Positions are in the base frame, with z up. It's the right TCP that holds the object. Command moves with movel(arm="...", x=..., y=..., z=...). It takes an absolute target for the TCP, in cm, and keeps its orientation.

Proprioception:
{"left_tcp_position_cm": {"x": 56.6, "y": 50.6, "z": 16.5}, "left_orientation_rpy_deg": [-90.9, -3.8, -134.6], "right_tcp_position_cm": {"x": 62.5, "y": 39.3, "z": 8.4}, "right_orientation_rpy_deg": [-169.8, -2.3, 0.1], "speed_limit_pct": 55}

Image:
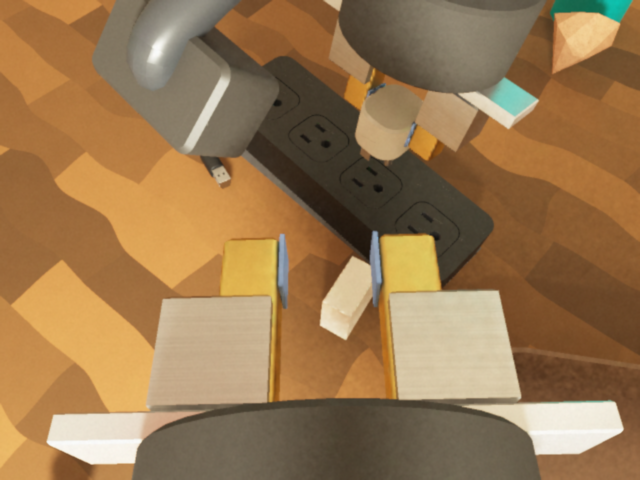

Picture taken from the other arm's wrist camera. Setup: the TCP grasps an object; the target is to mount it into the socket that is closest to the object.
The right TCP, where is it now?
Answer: {"x": 62.5, "y": 39.3, "z": 8.4}
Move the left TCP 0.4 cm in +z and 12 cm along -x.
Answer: movel(arm="left", x=44.6, y=50.6, z=16.9)
